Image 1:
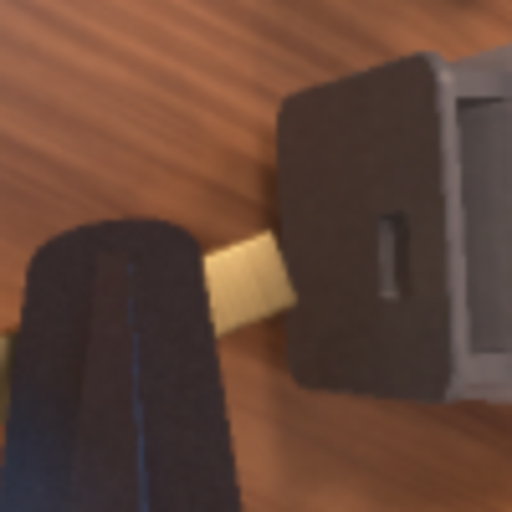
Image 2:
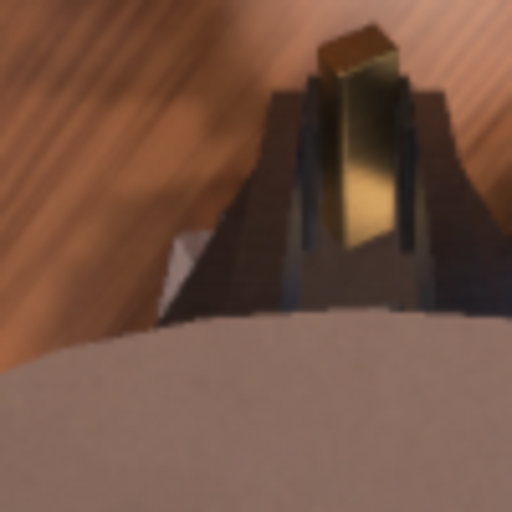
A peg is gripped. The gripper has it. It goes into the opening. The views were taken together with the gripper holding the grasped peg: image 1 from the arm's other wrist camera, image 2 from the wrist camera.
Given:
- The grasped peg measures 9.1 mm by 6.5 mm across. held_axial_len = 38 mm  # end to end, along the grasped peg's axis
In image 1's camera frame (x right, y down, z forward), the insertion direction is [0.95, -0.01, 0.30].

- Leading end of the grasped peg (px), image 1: (273, 269)
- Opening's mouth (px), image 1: (394, 257)
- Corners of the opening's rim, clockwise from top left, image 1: (377, 215), (407, 212), (412, 300), (381, 300)
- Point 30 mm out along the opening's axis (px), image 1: (132, 269)
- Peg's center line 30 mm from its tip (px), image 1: (36, 364)
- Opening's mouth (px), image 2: (383, 323)
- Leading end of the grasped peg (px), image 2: (358, 225)
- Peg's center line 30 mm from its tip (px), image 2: (358, 86)
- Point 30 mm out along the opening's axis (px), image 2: (439, 169)
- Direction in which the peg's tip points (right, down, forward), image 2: [0.00, 0.75, 0.66]
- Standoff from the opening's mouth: 9.2 mm
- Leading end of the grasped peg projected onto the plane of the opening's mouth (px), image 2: (344, 269)
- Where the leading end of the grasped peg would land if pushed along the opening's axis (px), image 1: (345, 265)
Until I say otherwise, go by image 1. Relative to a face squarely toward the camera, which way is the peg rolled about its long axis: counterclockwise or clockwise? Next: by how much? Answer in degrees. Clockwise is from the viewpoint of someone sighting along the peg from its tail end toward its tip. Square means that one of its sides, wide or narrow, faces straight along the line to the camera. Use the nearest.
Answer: Can't tell exactly from this view: probably between 25° clockwise and 5° counterclockwise. A closer look or another angle would help.
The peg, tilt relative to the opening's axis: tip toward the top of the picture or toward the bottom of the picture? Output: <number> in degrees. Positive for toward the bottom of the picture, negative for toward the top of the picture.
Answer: -17
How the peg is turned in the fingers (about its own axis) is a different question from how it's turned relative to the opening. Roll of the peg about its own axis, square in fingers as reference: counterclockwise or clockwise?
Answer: Counterclockwise
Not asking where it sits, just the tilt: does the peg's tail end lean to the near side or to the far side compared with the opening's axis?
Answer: Near side
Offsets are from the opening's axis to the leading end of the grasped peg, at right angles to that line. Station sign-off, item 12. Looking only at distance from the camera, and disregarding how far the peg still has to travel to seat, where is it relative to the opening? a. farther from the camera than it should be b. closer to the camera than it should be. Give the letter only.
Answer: a
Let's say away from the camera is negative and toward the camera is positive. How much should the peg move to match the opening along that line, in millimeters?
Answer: +11.9 mm
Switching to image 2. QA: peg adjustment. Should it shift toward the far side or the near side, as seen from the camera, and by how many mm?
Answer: Near side, 8.7 mm
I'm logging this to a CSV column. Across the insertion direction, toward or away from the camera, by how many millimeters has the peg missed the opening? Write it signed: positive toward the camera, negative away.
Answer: -8.7
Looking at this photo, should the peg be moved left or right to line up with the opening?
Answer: It should be moved right.
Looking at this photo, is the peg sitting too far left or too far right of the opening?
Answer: It's sitting too far left.
